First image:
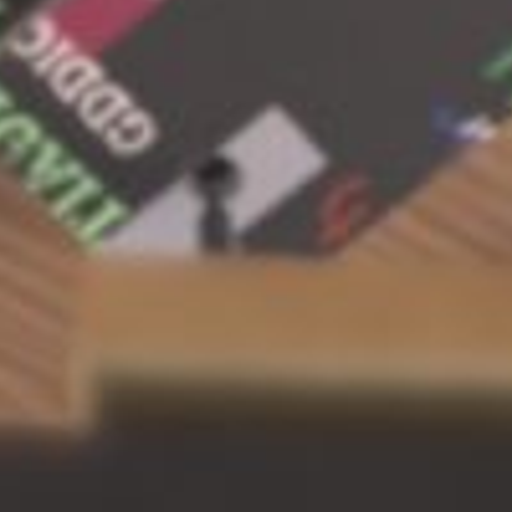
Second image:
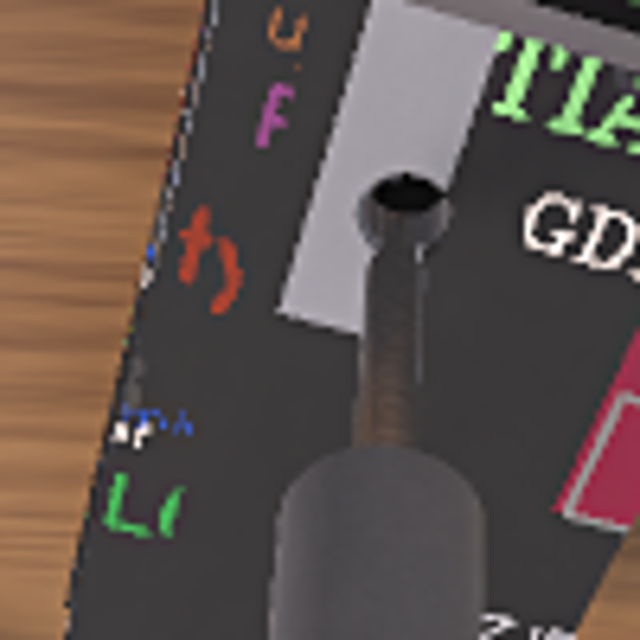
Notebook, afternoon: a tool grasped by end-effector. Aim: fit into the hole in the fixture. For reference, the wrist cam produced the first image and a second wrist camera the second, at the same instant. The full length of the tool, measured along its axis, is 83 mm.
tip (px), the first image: (213, 195)
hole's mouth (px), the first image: (211, 179)
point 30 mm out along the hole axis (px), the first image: (222, 339)
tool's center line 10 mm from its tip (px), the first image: (216, 244)
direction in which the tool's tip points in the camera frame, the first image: [-0.04, -0.33, 0.94]
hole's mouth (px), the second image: (406, 216)
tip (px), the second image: (397, 223)
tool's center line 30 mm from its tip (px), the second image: (382, 516)
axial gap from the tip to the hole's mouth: 1.8 mm
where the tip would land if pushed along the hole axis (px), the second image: (398, 208)
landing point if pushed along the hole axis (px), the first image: (212, 186)
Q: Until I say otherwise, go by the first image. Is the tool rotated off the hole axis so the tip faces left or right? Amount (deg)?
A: 0°
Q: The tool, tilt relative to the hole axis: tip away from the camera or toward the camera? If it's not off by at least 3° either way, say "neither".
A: neither
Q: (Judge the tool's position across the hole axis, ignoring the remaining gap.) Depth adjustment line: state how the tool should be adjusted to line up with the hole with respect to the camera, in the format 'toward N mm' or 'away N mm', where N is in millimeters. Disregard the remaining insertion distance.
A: toward 0.9 mm
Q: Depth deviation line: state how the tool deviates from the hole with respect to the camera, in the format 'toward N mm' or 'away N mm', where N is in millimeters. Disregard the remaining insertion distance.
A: away 0.9 mm
